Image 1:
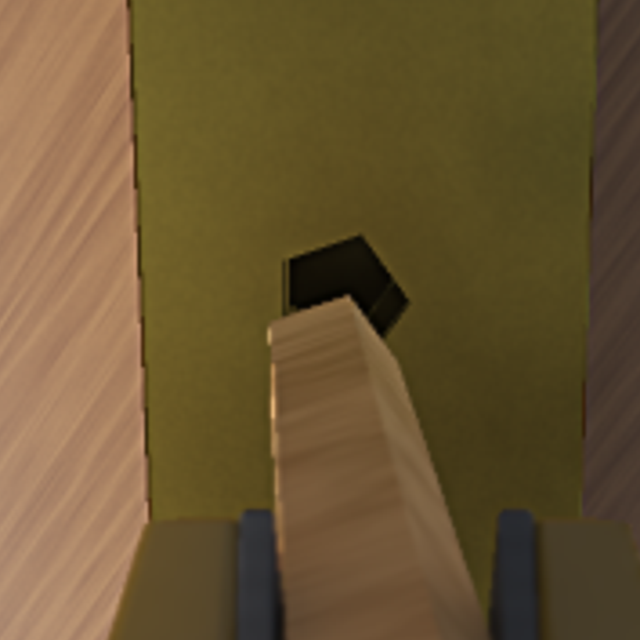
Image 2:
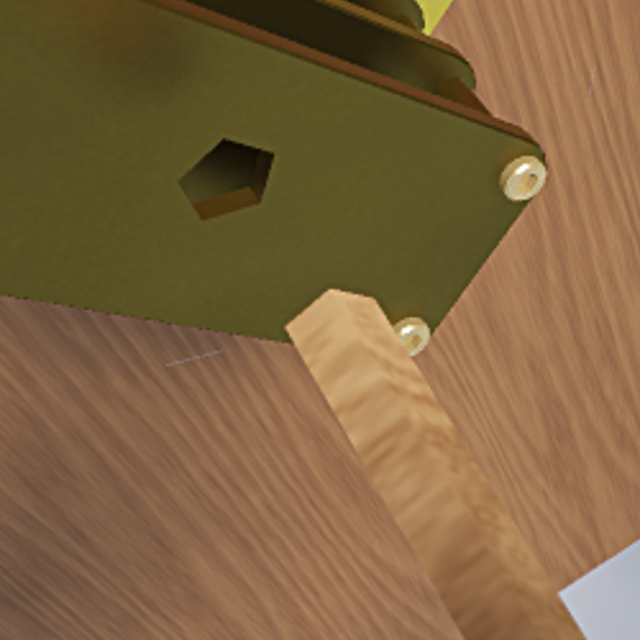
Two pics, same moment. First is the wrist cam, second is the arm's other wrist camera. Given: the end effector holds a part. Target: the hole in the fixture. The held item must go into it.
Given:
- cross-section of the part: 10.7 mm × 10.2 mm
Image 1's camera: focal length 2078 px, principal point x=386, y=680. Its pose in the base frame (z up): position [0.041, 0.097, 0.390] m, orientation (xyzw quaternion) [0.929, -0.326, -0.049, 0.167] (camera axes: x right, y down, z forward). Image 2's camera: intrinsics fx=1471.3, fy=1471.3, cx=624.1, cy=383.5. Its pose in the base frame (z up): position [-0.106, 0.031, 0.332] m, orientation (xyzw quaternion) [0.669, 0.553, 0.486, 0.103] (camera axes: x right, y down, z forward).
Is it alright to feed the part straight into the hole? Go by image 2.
Not yet. Tilt the part's back end 2° right, pivoting on its leading end. Shift the part 1 mm left. Then push it straight in.
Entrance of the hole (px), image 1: x=340, y=303
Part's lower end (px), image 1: x=327, y=363
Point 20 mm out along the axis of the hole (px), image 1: x=339, y=344
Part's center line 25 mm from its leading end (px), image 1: x=340, y=436
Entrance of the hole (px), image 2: x=228, y=180
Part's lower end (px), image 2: x=330, y=322
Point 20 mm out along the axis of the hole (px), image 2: x=297, y=284
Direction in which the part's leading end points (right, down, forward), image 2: [-0.51, -0.71, 0.49]
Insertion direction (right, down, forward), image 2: [-0.54, -0.68, 0.51]
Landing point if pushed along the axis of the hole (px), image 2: x=231, y=174
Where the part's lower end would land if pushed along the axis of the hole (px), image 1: x=330, y=302

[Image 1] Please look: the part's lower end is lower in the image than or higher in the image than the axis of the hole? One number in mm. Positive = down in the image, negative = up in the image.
0
